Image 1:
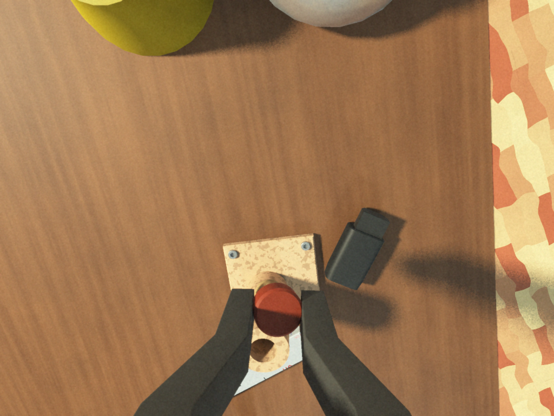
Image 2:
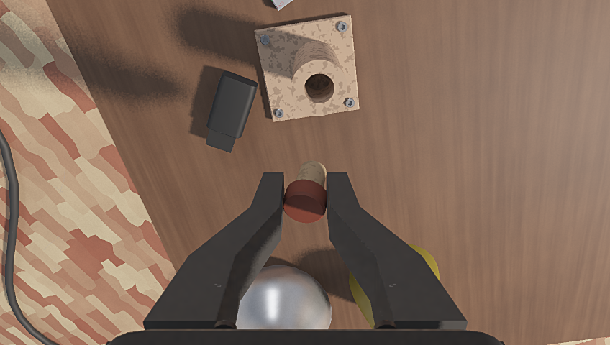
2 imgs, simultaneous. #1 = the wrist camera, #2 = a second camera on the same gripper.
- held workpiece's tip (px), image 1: (268, 293)
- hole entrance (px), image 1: (263, 350)
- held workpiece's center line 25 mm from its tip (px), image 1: (279, 312)
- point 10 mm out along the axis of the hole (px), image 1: (262, 364)
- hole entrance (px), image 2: (319, 88)
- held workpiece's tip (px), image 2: (313, 171)
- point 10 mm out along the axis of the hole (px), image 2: (319, 94)
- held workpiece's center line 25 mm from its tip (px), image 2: (303, 208)
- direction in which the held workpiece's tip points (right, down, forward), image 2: [0.18, -0.64, 0.75]
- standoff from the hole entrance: 9.8 mm
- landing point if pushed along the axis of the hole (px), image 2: (312, 162)
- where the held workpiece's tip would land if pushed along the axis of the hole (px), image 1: (269, 282)
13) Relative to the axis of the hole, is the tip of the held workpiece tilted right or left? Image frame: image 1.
left
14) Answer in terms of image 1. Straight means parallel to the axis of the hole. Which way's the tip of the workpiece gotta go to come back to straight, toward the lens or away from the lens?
Toward
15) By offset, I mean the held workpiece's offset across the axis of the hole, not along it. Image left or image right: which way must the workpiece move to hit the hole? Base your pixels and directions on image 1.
Image left
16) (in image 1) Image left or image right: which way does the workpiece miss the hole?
Image right
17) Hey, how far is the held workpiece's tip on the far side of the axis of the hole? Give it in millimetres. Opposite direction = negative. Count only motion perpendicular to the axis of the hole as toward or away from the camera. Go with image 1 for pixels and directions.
-37.0
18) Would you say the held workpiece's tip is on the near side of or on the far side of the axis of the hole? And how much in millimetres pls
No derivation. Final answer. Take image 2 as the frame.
far side, 36.6 mm
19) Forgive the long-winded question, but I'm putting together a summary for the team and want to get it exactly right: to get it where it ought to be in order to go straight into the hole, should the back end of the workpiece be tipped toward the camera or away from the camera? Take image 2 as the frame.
Toward
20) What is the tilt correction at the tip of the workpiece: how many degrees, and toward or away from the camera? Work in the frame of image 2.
12° away from the camera
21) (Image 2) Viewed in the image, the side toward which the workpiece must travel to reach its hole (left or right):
Right
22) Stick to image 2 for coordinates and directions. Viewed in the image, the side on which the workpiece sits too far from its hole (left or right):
Left
